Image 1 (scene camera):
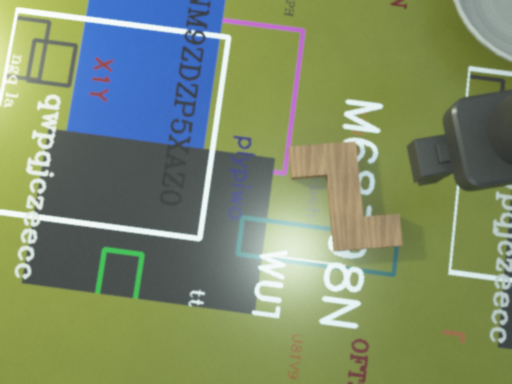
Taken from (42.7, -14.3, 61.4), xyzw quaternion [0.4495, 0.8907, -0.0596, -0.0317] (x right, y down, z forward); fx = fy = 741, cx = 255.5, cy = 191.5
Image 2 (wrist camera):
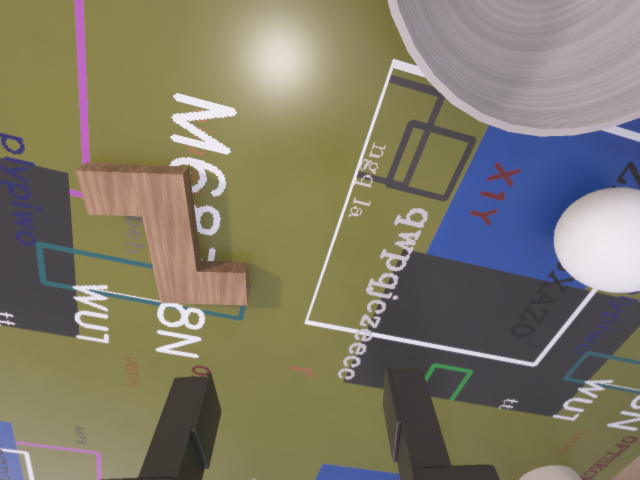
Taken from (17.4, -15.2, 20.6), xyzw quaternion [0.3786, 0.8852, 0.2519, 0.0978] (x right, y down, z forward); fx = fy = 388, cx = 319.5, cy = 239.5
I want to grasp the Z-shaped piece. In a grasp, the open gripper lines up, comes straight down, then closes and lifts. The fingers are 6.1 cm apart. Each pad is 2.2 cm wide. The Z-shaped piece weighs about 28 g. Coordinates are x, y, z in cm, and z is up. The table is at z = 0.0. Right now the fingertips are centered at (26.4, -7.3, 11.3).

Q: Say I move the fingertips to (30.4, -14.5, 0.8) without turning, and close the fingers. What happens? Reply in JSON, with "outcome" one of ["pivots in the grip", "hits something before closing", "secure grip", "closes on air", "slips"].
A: {"outcome": "hits something before closing"}
